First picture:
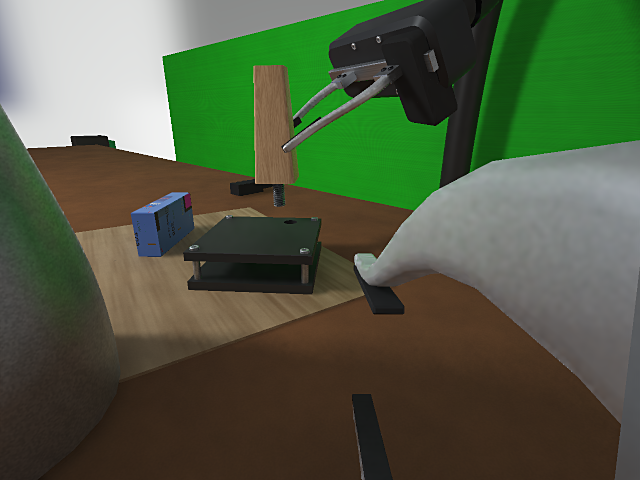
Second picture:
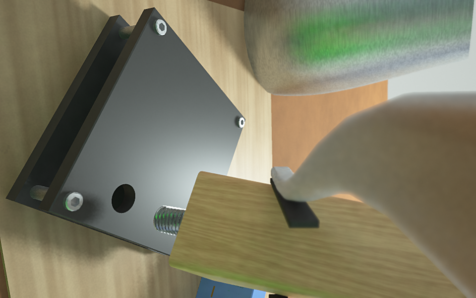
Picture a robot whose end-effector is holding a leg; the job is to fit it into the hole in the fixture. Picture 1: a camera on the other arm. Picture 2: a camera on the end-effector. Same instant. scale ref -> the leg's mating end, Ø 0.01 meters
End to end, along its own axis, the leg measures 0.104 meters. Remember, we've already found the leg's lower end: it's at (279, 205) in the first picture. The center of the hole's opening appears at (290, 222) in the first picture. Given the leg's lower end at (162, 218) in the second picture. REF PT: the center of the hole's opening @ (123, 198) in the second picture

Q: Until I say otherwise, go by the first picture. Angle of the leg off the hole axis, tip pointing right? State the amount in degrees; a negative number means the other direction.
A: 1.3

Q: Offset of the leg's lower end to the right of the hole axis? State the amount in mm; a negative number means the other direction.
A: -8.5

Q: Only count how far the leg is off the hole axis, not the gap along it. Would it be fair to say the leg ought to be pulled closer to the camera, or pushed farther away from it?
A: pulled

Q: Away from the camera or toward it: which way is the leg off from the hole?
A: away

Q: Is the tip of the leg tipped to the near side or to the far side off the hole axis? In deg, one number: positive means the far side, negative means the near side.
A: 1.5

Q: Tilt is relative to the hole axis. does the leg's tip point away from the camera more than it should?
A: yes

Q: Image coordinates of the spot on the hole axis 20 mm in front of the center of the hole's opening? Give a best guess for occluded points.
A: (289, 198)

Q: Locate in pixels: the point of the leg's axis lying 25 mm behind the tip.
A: (277, 175)

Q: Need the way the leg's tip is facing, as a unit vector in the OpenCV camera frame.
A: [0.02, 0.93, 0.37]

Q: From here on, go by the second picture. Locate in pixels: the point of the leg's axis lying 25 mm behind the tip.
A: (217, 229)

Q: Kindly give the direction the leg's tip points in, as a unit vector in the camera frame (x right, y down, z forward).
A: [-0.86, -0.05, 0.51]

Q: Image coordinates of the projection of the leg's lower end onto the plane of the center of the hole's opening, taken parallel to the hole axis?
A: (137, 212)

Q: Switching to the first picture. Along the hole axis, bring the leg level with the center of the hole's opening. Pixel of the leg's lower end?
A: (280, 220)

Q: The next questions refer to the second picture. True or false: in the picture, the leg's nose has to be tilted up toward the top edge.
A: True

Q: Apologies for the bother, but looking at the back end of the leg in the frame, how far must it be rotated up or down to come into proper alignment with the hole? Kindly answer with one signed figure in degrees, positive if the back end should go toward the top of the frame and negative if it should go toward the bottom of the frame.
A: -1.5°
